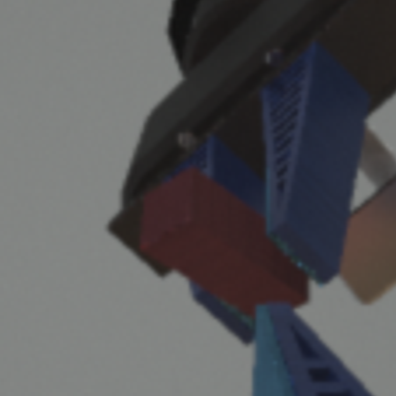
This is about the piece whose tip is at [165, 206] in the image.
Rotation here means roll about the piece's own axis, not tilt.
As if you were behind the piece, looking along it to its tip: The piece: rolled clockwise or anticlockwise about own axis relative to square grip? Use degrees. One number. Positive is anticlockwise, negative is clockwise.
+17

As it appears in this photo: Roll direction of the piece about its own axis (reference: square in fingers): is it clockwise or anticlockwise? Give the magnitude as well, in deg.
17° clockwise

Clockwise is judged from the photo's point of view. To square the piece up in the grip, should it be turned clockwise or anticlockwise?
anticlockwise

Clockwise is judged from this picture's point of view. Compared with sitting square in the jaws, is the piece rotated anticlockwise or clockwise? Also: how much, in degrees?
17° clockwise
